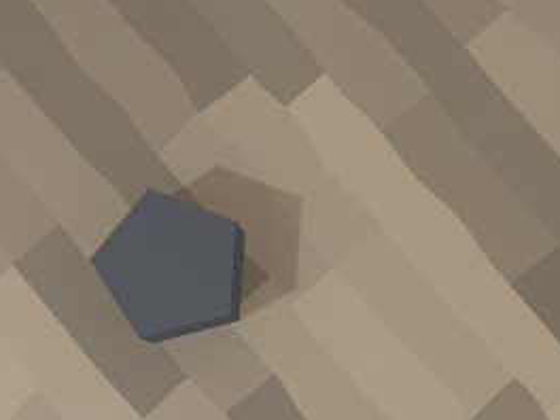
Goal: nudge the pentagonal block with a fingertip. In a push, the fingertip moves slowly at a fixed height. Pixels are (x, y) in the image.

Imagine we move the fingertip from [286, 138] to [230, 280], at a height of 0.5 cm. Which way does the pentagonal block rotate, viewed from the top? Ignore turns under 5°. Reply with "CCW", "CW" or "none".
CW
